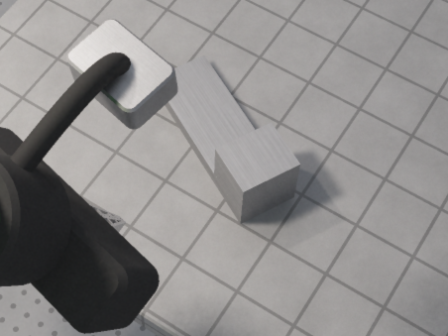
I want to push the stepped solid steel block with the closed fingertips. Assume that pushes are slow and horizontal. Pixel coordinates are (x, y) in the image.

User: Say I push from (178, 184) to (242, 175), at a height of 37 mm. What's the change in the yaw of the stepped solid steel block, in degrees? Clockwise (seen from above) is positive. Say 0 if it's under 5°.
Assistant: -13
